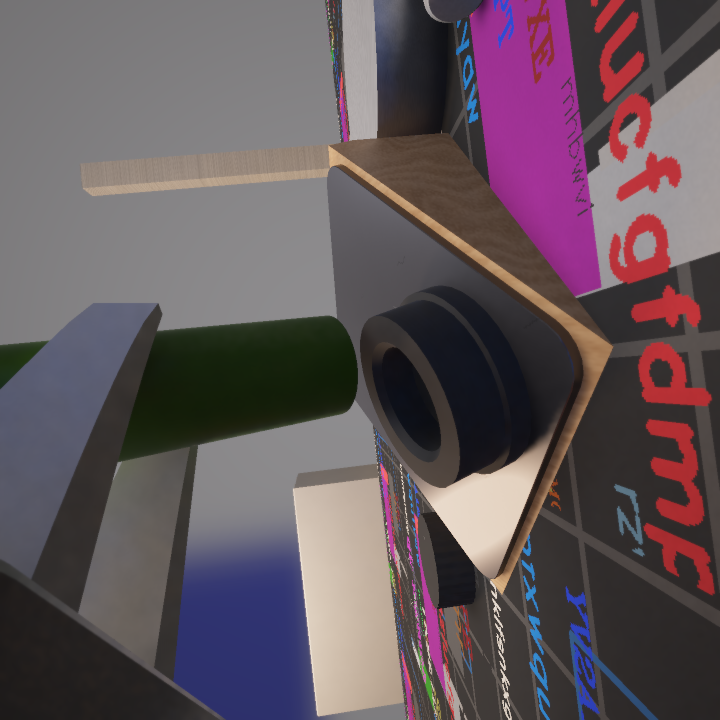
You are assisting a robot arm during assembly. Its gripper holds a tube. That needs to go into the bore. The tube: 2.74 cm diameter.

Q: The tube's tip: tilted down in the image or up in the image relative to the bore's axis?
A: Down
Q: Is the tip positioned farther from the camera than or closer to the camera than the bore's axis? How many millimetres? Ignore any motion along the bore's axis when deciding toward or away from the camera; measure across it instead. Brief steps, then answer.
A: Tip at (331, 365), bore at (403, 402)
Gap along the axis ≈ 8.7 mm
Pushed straight in, it lands at (359, 354)
Its miss has a component of 22.1 px farther from the camera
Scale that way ≈ 1.34 px/mm
Offset = 22.1 / 1.34 = 16.5 mm
=> Farther, 16.5 mm
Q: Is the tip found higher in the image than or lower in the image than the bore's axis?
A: Higher
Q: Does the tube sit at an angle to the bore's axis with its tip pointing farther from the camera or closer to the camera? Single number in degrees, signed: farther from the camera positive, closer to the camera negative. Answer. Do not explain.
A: 13
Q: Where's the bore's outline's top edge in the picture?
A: (382, 350)
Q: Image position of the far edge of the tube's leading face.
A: (311, 374)
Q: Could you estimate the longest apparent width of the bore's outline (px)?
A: 113 px
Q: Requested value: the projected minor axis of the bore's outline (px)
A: 42 px
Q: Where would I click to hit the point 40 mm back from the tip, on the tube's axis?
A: (180, 388)
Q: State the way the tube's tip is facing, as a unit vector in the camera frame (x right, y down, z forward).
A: [0.84, -0.13, 0.52]
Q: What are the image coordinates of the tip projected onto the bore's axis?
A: (372, 416)
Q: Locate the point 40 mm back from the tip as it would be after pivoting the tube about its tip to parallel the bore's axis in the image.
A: (186, 421)
